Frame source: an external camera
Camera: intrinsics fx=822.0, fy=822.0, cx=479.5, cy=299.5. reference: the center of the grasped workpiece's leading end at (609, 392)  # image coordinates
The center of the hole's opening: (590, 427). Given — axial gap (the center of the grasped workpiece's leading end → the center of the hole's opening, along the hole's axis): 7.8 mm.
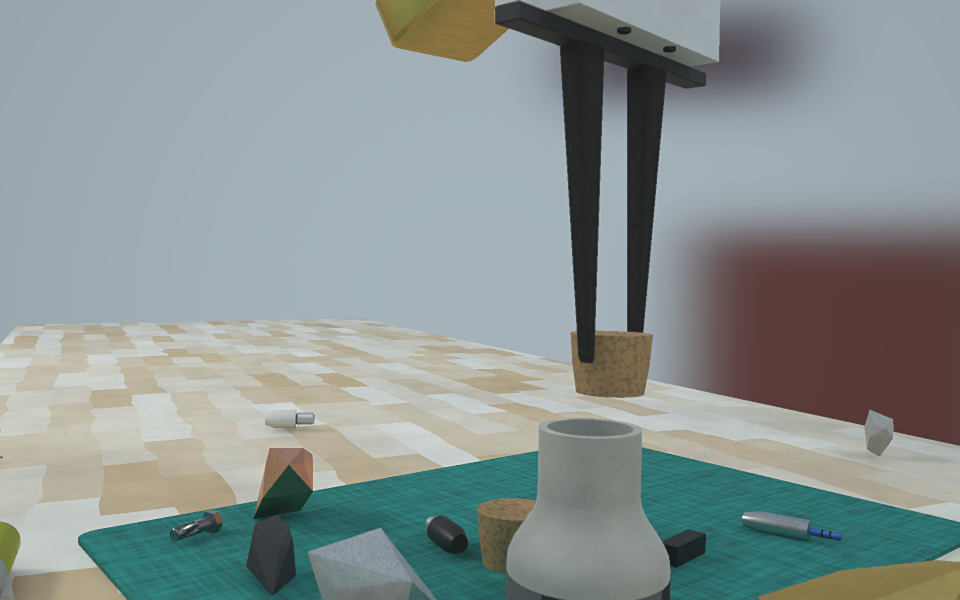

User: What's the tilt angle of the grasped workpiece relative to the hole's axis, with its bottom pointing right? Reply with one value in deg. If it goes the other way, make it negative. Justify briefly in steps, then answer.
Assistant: Bottom at (609, 392)
20 mm back along its center line: (611, 341)
If it were straight, that would be at (610, 341)
The difference has a component of 0.3 px right
At about 2.62 px/mm, that's 0.3 / 2.62 = 0.1 mm
Its top leans asin(0.1 / 20) = 0° that way
Answer: 0
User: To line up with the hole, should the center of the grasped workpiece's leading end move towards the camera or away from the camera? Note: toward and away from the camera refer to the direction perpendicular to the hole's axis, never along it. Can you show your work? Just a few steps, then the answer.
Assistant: Bottom at (609, 392), hole at (590, 427)
Gap along the axis ≈ 7.8 mm
Pushed straight in, it lands at (609, 412)
Its miss has a component of 15.4 px away from the camera
Scale that way ≈ 0.5 px/mm
Offset = 15.4 / 0.5 = 30.8 mm
Answer: towards
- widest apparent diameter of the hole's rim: 87 px
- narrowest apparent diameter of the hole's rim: 17 px
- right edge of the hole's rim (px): (633, 429)
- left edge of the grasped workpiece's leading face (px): (576, 391)
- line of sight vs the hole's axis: 79°
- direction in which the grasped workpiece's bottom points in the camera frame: [-0.02, 1.00, 0.03]
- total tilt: 1°
